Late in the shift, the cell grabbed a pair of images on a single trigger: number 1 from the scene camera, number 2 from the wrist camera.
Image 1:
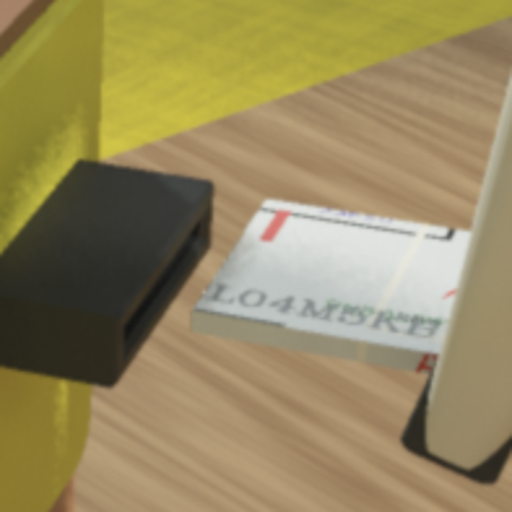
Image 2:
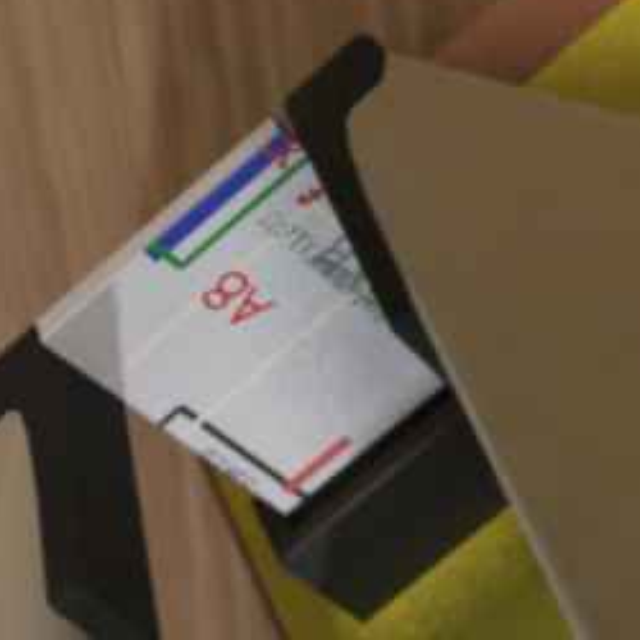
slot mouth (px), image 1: (167, 281)
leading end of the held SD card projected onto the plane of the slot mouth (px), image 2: (429, 448)
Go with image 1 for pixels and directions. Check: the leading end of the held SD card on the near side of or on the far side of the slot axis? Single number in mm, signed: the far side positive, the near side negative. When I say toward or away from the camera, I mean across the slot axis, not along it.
-4
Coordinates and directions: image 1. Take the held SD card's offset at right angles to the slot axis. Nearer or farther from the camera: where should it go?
farther
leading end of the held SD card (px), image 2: (390, 416)
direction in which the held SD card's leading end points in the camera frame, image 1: [-0.91, -0.18, 0.37]
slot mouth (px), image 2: (386, 428)
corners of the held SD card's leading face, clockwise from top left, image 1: (265, 199), (263, 219), (189, 331), (190, 310)
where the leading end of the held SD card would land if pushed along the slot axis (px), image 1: (161, 251)
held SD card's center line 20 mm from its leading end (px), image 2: (250, 304)
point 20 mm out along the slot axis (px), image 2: (255, 322)
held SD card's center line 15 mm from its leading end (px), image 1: (394, 291)
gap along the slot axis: 6 mm
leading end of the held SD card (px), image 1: (228, 263)
